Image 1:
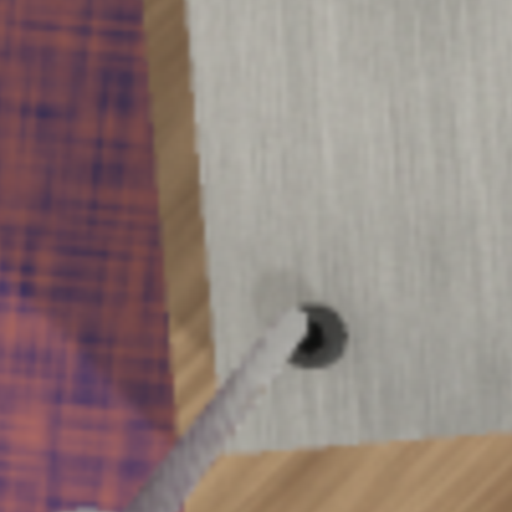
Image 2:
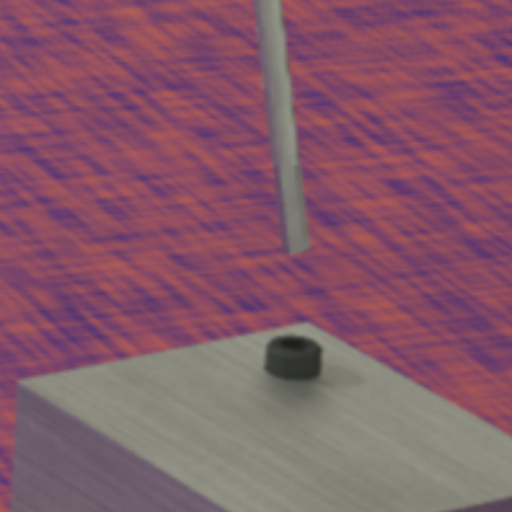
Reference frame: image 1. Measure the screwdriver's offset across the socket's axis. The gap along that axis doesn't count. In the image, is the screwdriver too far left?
No
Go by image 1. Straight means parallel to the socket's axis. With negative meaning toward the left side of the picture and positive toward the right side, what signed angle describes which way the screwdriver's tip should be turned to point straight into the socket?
+3.6°
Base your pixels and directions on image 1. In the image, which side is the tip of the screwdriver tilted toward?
Left
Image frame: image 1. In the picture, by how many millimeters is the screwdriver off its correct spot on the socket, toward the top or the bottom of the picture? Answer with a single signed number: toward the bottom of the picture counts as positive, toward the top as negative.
-1 mm
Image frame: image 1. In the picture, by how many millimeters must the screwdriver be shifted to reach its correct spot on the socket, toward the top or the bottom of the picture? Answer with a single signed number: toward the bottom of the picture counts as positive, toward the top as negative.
+1 mm
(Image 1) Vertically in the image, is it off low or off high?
High
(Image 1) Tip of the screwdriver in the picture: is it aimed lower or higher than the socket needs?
higher
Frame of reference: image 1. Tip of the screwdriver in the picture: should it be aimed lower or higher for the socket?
lower
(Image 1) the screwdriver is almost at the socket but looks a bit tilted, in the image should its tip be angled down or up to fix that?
its tip should be angled down.
